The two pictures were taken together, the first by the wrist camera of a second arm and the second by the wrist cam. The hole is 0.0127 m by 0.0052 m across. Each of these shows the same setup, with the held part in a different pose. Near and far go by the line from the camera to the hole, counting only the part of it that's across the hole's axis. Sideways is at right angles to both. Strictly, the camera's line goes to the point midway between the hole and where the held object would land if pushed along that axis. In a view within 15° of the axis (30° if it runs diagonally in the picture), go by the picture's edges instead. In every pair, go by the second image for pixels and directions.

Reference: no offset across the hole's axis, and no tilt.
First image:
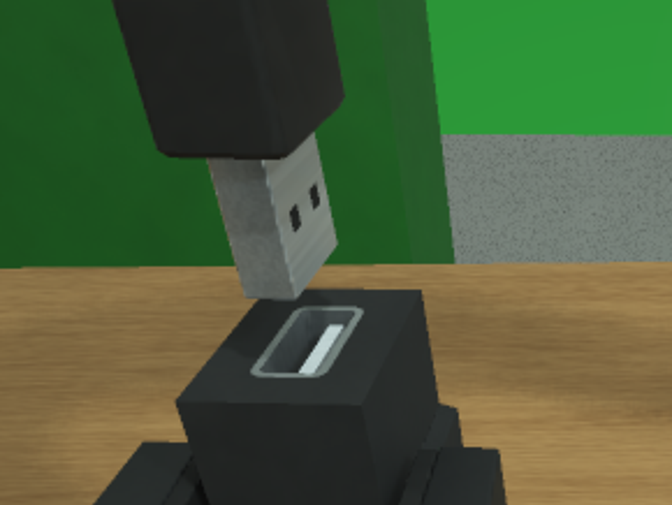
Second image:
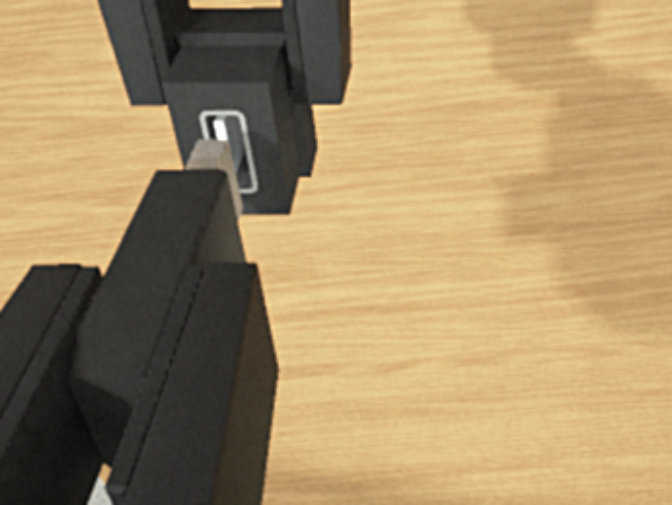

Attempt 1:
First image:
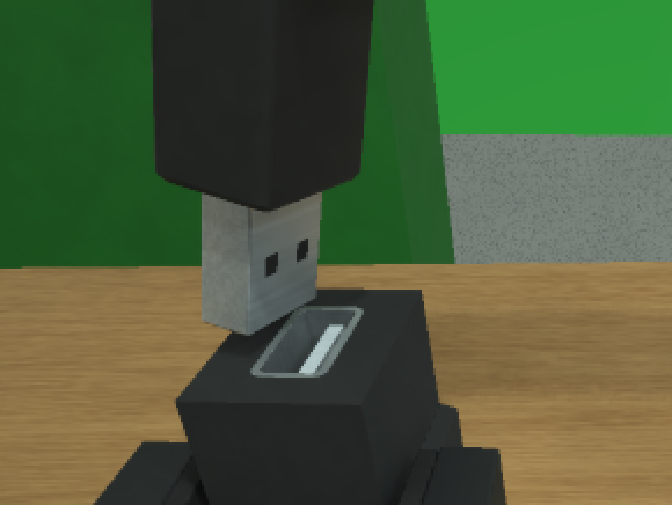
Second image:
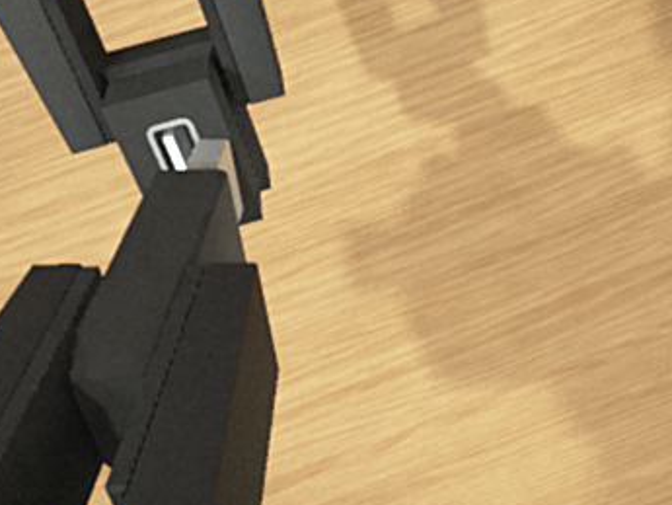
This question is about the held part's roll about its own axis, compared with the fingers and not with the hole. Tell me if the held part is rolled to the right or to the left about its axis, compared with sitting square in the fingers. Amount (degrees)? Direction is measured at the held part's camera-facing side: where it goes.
0 degrees

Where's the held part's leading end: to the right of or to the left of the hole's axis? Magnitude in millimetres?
5.0 mm right

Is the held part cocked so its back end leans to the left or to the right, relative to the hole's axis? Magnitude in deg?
10 degrees left
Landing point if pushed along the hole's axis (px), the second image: (221, 170)
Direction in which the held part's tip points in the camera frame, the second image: [-0.02, -0.67, 0.74]

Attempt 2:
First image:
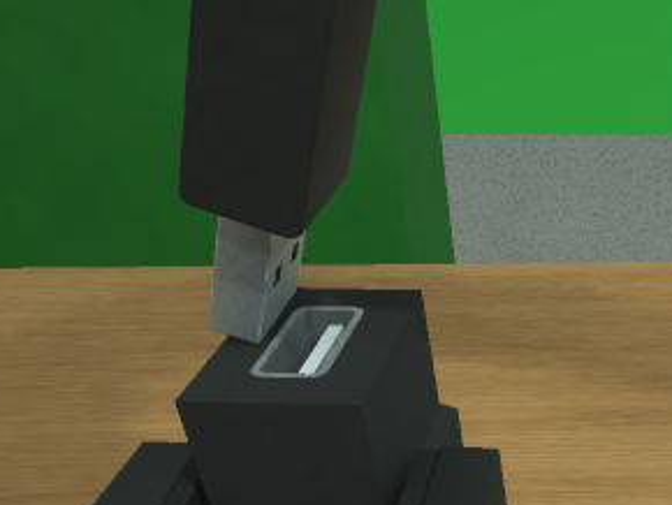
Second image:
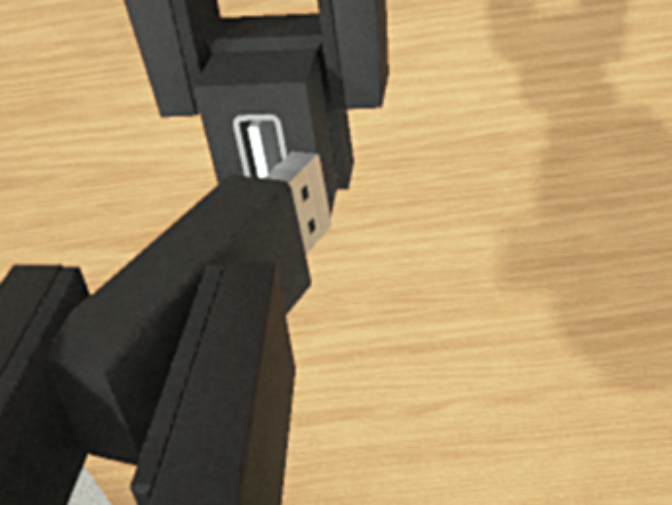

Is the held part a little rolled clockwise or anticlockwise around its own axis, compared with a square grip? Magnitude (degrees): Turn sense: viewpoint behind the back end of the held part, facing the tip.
4 degrees anticlockwise

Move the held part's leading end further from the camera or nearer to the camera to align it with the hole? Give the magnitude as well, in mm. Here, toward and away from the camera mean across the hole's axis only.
1.3 mm nearer

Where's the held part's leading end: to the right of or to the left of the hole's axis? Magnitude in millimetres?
7.7 mm right

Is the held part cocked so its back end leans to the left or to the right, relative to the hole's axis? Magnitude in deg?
18 degrees left
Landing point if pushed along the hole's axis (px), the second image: (313, 186)
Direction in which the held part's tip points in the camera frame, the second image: [0.32, -0.61, 0.73]

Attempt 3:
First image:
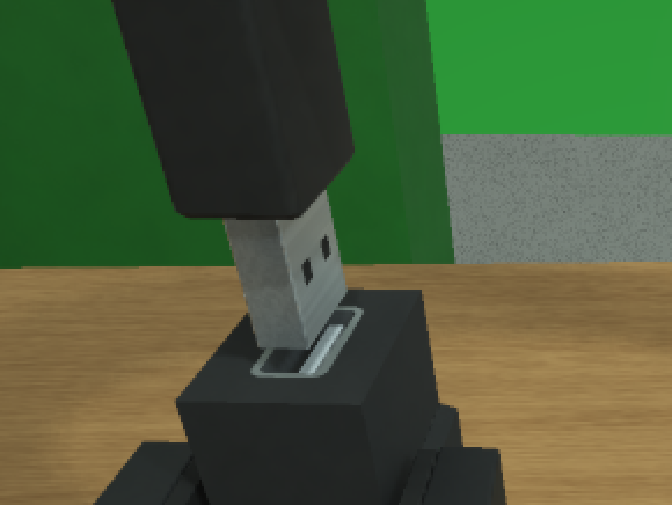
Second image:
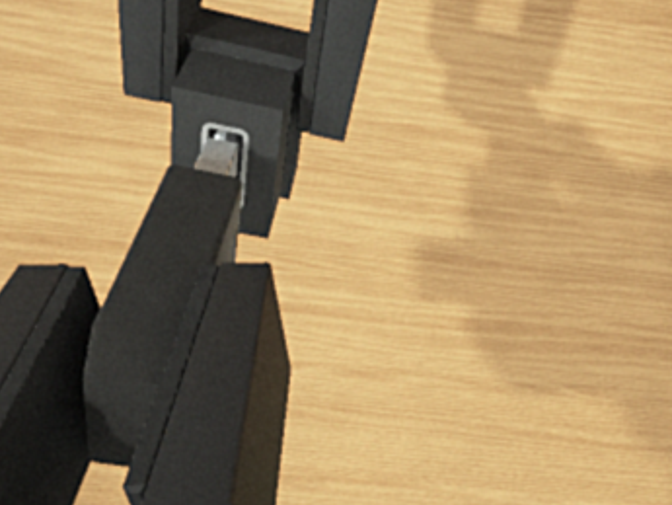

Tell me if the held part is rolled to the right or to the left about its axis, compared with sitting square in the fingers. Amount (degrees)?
14 degrees right

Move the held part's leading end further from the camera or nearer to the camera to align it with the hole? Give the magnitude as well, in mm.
0.0 mm

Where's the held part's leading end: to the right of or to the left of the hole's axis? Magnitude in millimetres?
0.0 mm

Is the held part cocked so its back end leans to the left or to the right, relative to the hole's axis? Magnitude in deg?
0 degrees
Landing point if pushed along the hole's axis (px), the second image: (223, 168)
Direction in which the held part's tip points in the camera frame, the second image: [-0.03, -0.67, 0.74]
